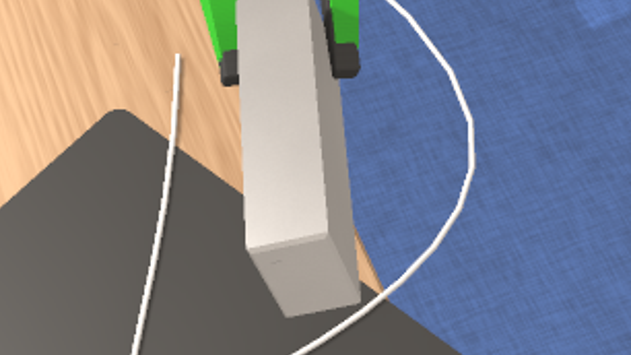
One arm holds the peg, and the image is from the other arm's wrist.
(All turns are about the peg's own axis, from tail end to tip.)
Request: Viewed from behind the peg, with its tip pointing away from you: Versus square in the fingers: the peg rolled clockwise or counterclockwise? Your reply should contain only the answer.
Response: clockwise
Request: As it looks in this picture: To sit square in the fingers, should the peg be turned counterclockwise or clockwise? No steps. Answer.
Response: clockwise
